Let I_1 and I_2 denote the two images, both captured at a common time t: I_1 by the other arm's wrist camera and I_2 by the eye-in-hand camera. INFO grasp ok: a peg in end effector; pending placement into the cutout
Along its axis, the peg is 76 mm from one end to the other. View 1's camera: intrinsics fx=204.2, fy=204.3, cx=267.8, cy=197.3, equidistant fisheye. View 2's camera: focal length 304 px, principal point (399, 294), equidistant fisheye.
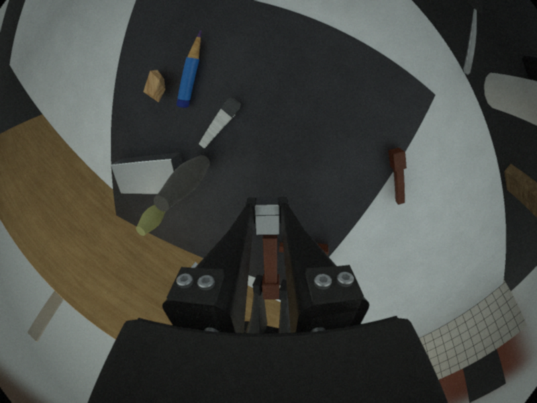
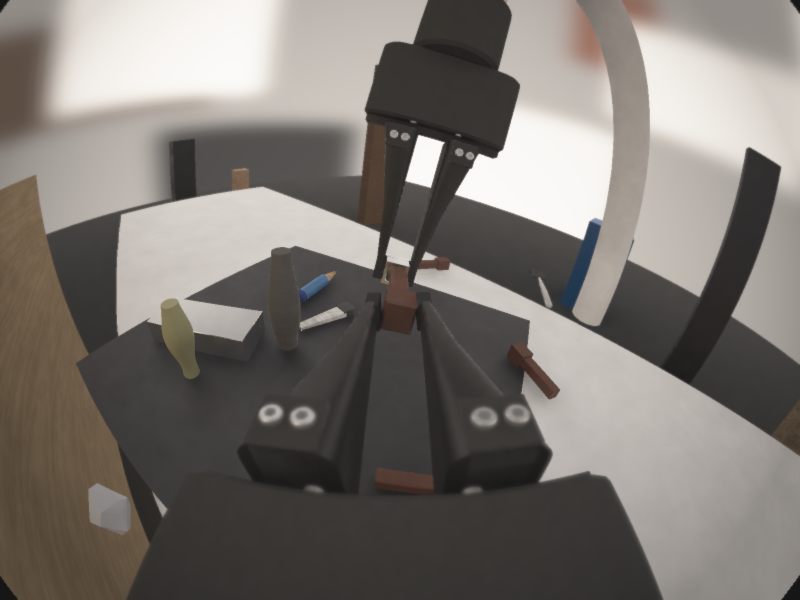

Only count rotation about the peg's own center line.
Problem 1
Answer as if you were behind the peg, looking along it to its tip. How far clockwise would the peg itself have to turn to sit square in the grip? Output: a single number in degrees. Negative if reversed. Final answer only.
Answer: -13.7
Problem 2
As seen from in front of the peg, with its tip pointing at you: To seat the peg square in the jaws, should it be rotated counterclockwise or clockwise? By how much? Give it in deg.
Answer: 13.7° clockwise
